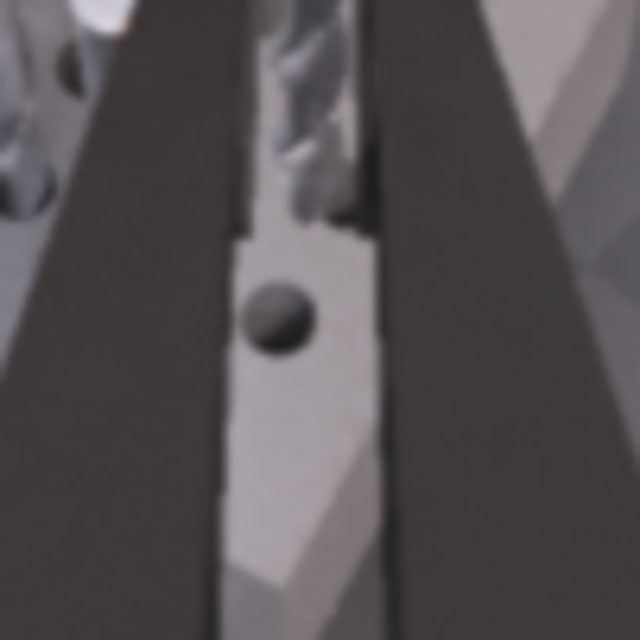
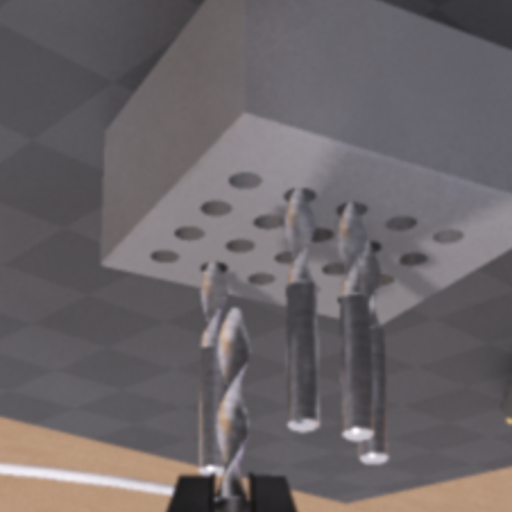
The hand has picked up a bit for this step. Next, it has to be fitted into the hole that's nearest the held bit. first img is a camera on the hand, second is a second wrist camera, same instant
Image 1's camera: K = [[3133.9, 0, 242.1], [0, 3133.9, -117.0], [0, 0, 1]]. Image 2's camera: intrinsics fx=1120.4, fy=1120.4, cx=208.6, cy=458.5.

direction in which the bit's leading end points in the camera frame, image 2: [0.02, -0.97, 0.25]
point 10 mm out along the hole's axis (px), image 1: (276, 268)
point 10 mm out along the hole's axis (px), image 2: (245, 234)
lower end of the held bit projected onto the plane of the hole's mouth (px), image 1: (303, 324)
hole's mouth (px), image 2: (245, 180)
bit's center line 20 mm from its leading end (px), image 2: (233, 430)
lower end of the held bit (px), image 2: (234, 313)
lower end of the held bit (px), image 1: (302, 190)
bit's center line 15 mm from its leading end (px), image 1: (304, 87)
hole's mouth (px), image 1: (278, 319)
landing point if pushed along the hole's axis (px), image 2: (234, 179)
